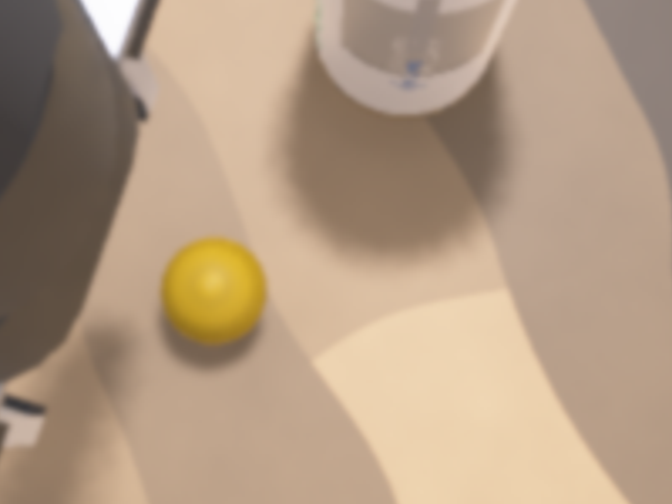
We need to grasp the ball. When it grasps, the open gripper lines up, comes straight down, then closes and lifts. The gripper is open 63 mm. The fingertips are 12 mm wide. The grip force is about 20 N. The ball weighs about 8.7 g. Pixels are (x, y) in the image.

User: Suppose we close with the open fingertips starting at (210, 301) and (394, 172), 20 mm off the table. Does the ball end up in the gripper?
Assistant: No.
